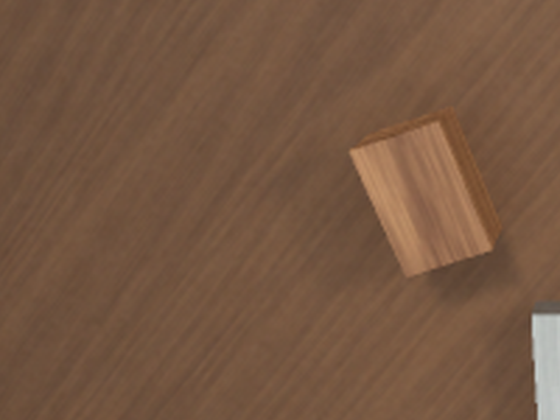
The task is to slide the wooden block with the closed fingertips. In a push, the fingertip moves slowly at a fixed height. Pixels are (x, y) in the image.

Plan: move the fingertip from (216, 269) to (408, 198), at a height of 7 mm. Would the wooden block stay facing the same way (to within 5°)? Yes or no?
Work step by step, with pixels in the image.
In the image, it goes mostly right.
The center of mass is at (429, 191).
The push's line passes through the center of mass.
Pushing right, through the center of mass, slides it with almost no turn.
Answer: Yes
